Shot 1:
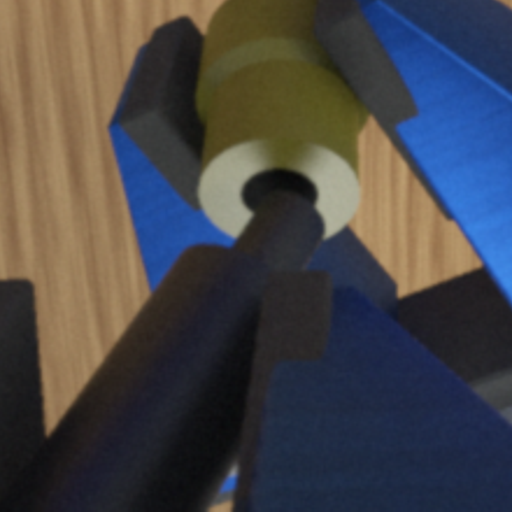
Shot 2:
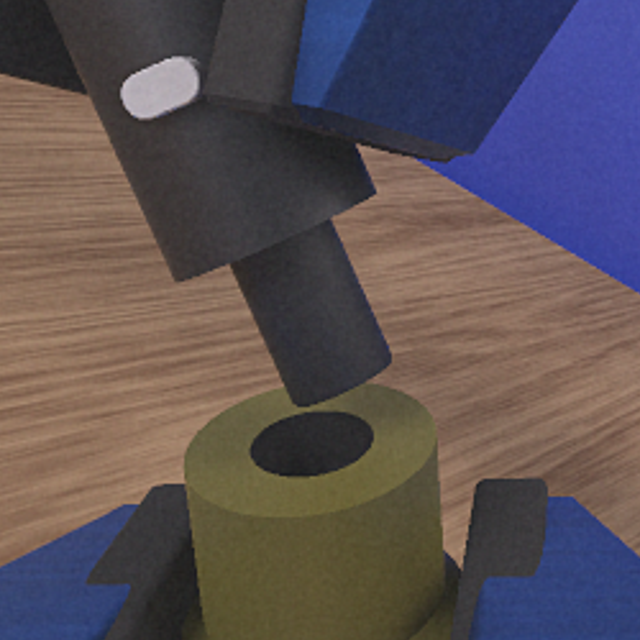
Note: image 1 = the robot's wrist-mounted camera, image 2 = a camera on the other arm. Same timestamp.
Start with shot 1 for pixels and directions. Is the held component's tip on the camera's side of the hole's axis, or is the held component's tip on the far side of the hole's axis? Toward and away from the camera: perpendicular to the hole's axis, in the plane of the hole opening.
camera's side
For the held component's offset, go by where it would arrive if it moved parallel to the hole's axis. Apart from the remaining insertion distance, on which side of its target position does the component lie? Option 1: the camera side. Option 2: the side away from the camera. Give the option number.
1
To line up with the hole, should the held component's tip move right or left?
left
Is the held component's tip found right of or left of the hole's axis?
right
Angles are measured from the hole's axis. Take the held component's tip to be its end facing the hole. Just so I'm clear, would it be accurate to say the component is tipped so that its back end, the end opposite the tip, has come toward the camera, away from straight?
No
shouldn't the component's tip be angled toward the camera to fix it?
no
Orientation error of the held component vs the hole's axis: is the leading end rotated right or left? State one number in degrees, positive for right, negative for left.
26
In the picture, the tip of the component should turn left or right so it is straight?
left
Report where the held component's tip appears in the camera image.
[295, 215]
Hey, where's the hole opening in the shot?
[279, 195]
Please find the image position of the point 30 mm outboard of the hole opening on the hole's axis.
[264, 497]
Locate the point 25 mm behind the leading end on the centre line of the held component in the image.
[147, 444]
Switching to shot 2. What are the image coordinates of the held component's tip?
[344, 382]
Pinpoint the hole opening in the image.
[312, 442]
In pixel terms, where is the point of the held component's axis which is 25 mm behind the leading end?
[178, 16]
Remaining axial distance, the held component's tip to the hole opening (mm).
4.0 mm
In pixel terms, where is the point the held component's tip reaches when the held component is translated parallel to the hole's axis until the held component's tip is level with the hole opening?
[349, 437]
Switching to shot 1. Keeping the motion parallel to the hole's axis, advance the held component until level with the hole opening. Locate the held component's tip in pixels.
[296, 183]
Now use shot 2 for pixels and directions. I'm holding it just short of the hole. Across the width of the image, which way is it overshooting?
To the right.
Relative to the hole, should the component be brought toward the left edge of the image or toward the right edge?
It should be brought toward the left edge.
